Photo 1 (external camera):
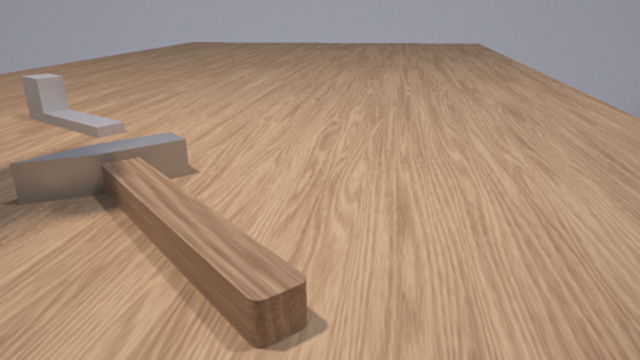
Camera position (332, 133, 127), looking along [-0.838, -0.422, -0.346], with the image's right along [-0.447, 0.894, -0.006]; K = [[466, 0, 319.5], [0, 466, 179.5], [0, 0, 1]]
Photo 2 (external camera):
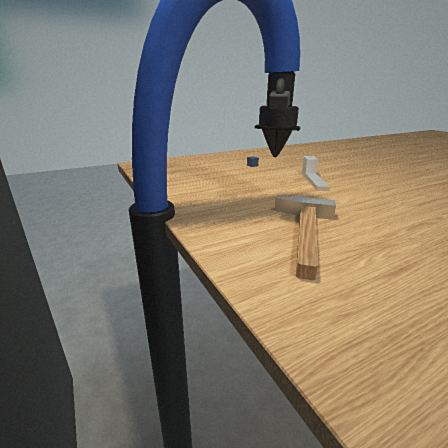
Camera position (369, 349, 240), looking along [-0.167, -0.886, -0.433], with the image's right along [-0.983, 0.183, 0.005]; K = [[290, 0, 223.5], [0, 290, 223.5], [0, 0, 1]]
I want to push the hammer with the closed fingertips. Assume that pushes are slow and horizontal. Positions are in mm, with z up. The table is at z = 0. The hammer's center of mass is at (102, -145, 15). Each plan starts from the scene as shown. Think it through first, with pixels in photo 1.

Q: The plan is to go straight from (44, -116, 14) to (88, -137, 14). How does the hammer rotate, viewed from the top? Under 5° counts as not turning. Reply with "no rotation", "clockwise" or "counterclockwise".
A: Center of mass: (126, 169)
Path: (207, 154) to (149, 166)
Looking along the push, its line passes 2 mm left of the center of mass.
That leaves almost no lever to turn it.
Answer: no rotation

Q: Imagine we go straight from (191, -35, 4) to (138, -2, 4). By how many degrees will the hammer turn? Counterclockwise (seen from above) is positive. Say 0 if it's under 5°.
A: Center of mass: (126, 169)
Path: (146, 273) to (260, 241)
Looking along the push, its line passes 141 mm right of the center of mass.
Pushing on the right turns it counterclockwise.
Answer: 21

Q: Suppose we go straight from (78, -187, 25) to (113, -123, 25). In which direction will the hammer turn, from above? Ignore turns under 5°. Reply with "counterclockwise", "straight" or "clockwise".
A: Center of mass: (126, 169)
Path: (110, 141) to (134, 164)
Looking along the push, its line passes 1 mm left of the center of mass.
That leaves almost no lever to turn it.
Answer: straight

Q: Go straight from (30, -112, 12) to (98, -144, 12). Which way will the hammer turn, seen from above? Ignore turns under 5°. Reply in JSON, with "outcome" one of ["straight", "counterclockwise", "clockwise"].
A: Center of mass: (126, 169)
Path: (221, 153) to (132, 171)
The line of the push goes through the center of mass.
That leaves almost no lever to turn it.
Answer: {"outcome": "straight"}

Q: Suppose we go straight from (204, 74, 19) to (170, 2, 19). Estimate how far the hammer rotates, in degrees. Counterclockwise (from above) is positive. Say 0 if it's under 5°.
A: Center of mass: (126, 169)
Path: (333, 325) to (229, 244)
Looking along the push, its line passes 1 mm right of the center of mass.
That leaves almost no lever to turn it.
Answer: 0
